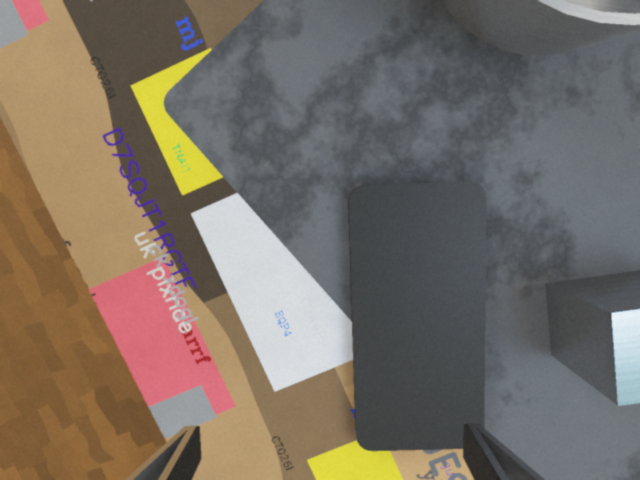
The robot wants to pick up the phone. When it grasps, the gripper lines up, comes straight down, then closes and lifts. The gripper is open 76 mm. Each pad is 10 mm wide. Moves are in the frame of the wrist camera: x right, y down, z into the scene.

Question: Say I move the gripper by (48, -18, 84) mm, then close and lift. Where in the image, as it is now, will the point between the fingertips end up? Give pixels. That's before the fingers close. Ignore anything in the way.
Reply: (424, 323)

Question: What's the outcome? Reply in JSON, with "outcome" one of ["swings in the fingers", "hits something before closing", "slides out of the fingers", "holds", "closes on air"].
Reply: {"outcome": "closes on air"}

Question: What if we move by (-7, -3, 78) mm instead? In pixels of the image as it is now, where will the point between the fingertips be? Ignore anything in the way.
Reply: (312, 356)
